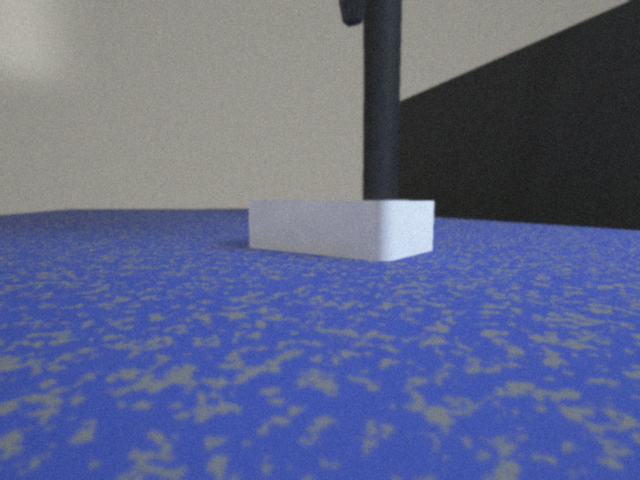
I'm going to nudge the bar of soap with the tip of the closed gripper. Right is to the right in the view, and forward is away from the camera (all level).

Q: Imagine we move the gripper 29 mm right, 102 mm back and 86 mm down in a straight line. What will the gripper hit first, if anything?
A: Nothing
